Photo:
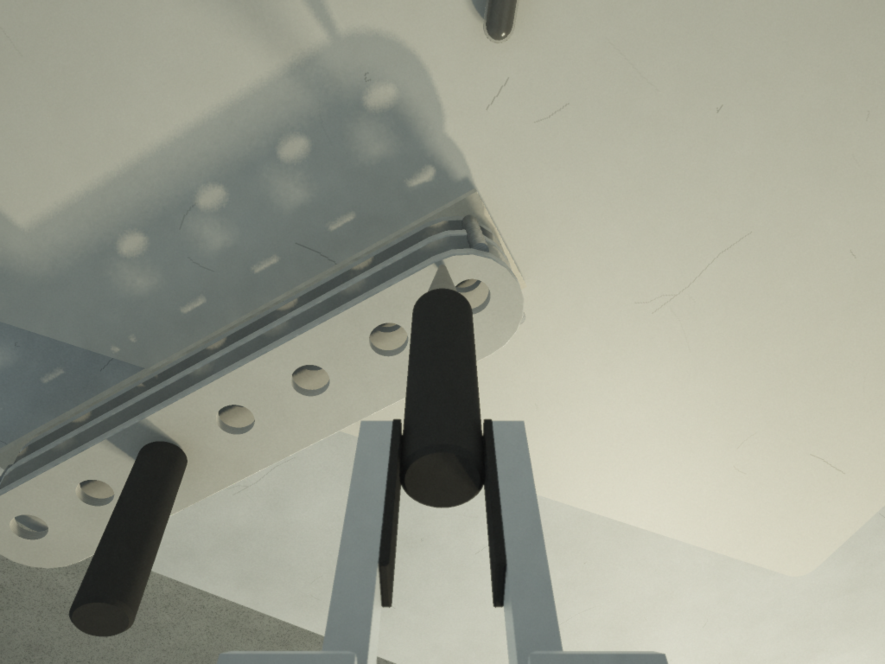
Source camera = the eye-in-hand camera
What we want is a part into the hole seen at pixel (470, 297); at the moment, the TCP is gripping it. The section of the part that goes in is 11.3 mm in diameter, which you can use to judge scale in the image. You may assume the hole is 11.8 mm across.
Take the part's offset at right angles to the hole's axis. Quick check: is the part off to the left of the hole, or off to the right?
It's off to the left.
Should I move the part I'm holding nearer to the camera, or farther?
I should move it farther.
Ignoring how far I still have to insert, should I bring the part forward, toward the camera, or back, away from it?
I should bring it back.
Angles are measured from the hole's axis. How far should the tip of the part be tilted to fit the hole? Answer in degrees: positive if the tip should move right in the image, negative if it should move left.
-6°
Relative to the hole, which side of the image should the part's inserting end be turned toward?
Left
